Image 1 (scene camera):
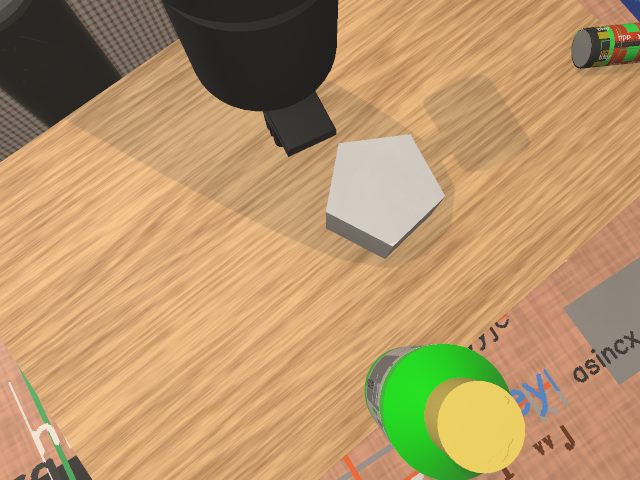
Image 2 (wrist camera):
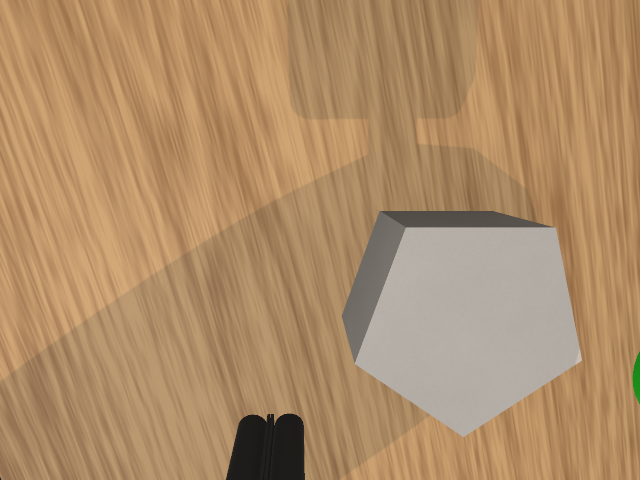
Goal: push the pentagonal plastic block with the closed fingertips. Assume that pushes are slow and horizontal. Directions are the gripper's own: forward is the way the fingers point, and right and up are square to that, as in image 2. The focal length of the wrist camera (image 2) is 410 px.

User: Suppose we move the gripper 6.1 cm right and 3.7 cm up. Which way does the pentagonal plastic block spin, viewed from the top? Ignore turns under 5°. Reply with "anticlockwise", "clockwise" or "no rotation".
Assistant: no rotation
